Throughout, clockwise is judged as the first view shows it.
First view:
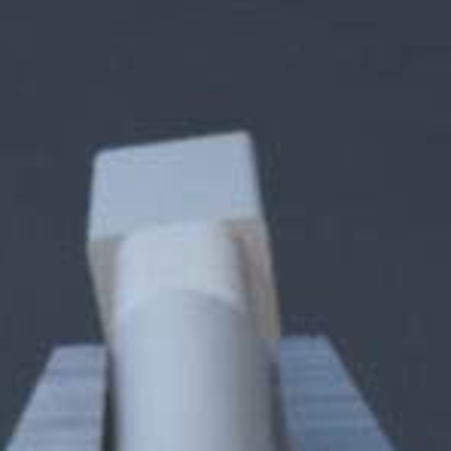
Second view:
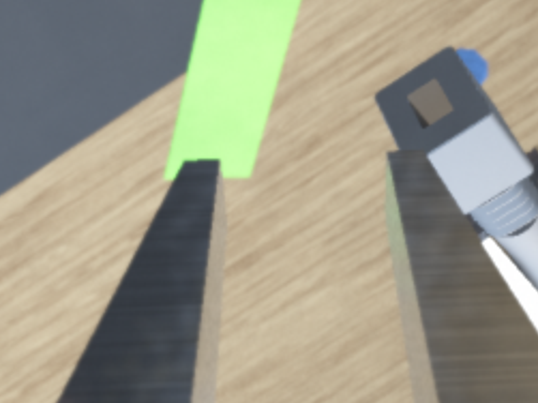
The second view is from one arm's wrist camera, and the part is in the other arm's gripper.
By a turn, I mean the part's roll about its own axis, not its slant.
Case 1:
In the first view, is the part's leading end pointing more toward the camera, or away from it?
away
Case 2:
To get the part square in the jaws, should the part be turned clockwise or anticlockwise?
clockwise
